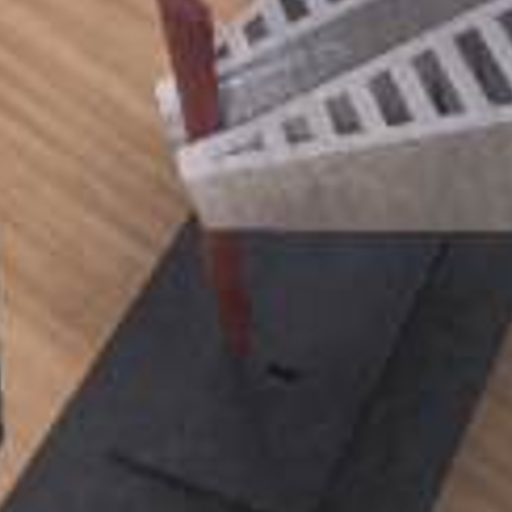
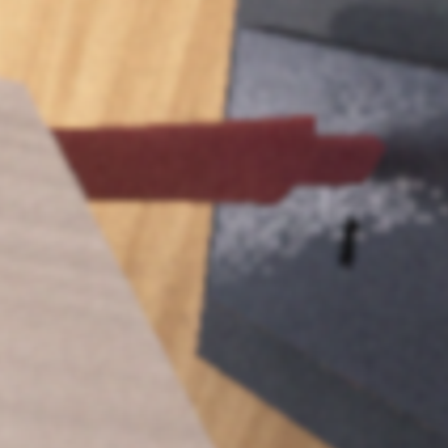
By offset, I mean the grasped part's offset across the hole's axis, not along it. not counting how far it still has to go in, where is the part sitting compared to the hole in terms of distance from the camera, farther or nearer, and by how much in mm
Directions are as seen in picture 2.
nearer, 4.9 mm

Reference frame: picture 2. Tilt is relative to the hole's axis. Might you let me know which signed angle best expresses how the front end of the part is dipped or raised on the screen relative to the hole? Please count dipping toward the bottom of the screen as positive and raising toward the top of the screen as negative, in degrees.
+2°

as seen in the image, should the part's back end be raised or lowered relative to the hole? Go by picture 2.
it should be lowered.

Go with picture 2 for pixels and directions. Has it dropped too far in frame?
No

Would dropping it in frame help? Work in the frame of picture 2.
Yes

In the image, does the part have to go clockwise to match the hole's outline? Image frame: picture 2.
No.

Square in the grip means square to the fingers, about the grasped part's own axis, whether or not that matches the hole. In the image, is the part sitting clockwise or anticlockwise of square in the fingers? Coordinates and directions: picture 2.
anticlockwise
